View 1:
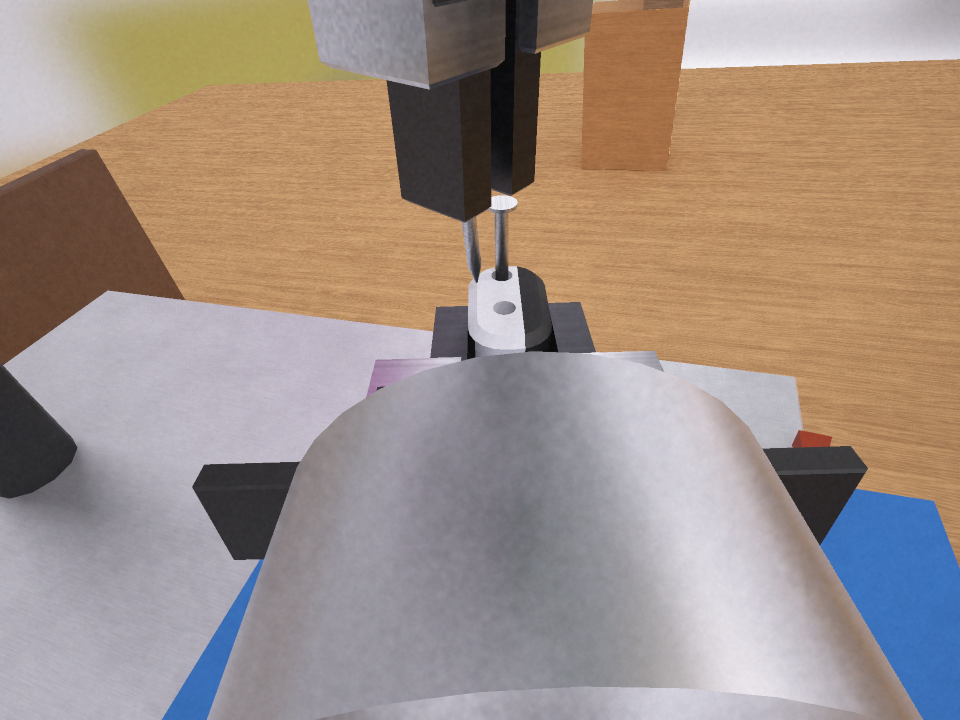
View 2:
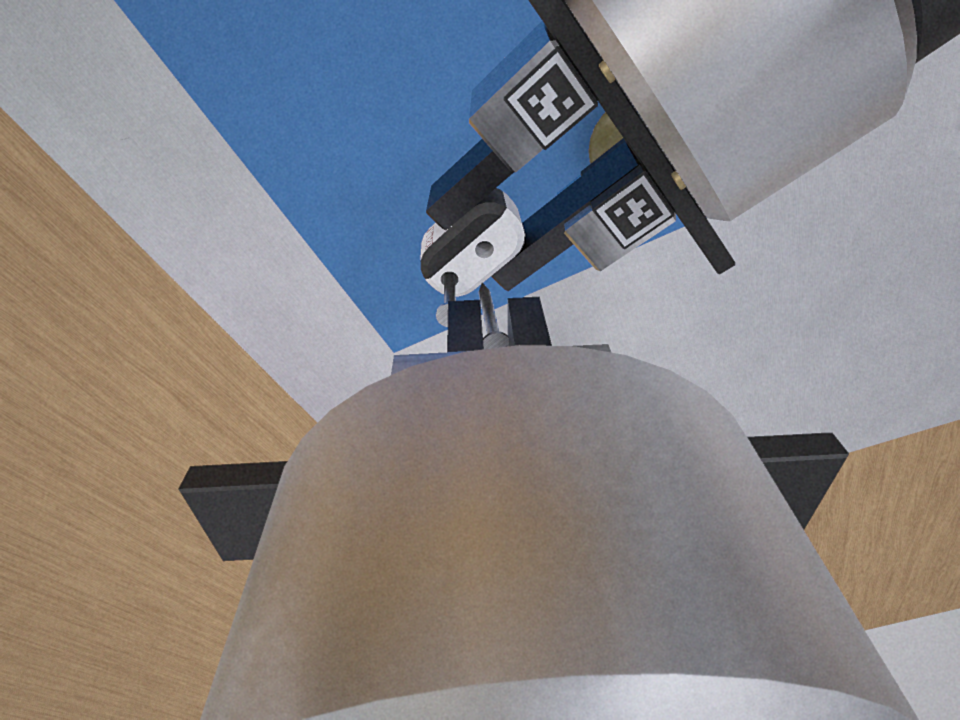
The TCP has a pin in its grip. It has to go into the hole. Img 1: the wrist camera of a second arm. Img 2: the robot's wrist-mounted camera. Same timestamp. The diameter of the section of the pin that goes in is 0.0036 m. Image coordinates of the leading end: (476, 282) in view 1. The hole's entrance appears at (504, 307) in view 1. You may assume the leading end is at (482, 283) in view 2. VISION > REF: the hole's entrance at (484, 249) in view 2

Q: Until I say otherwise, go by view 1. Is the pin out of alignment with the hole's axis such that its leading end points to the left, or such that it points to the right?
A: Right
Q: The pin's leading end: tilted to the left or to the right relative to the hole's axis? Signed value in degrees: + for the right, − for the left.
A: 4
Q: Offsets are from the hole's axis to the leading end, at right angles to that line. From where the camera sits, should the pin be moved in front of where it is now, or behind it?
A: in front
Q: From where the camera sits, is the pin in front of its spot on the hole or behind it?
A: behind
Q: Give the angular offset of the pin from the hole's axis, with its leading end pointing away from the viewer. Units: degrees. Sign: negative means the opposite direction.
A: 1
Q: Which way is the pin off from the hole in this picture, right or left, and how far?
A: Left, 6.8 mm
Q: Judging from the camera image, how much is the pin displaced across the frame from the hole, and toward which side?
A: 6.8 mm toward the left
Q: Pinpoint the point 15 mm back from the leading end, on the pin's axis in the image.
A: (470, 230)
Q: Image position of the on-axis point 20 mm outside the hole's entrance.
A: (504, 235)
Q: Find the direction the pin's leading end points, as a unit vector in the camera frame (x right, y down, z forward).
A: [0.10, 0.71, 0.69]
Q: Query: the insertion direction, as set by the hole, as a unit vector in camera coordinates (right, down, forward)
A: [0.04, 0.73, 0.68]
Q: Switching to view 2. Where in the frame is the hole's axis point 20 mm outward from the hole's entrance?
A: (488, 282)
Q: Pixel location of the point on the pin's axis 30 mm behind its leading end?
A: (495, 342)
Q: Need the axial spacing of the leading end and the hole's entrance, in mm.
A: 3.0 mm
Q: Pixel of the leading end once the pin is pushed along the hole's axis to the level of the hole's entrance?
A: (481, 278)
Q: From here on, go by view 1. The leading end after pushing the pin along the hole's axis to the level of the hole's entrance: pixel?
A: (477, 292)
